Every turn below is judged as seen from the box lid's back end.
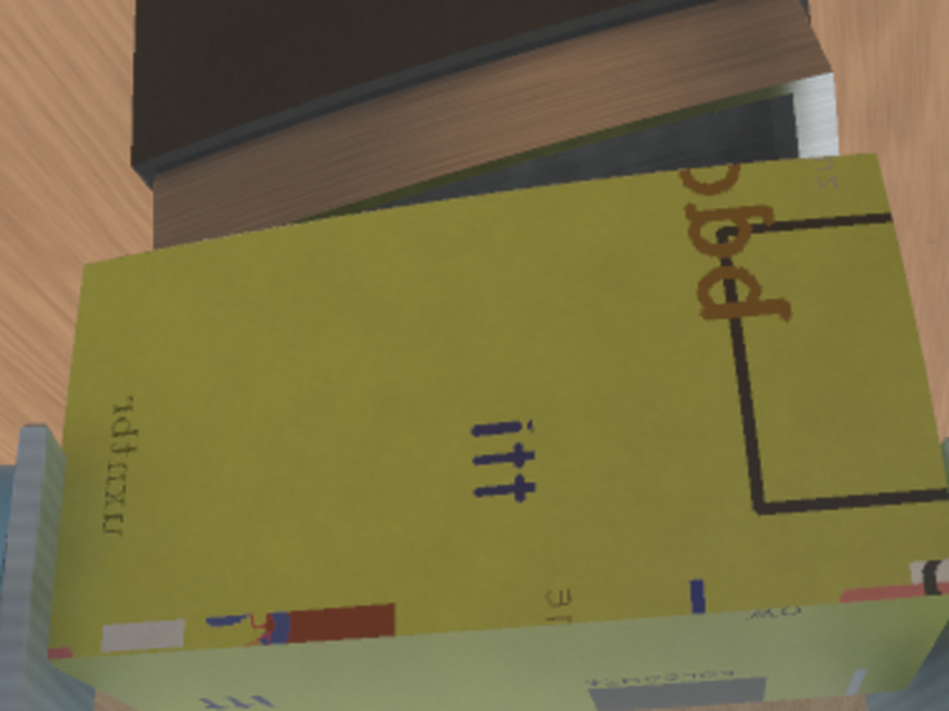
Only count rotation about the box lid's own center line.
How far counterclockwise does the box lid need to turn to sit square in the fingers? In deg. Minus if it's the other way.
-16
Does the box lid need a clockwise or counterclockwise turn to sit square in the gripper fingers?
clockwise
